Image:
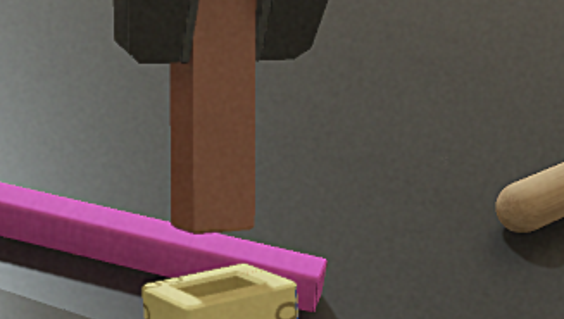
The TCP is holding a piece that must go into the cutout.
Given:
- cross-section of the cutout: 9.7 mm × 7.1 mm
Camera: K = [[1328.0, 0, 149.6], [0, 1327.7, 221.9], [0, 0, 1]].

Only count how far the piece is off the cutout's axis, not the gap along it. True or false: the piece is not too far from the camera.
False
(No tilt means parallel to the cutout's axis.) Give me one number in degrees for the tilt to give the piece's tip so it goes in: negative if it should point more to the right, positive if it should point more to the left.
-4°
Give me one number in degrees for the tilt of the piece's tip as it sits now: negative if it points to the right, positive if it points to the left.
+4°
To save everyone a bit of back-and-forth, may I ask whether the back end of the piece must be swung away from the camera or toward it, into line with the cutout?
Toward
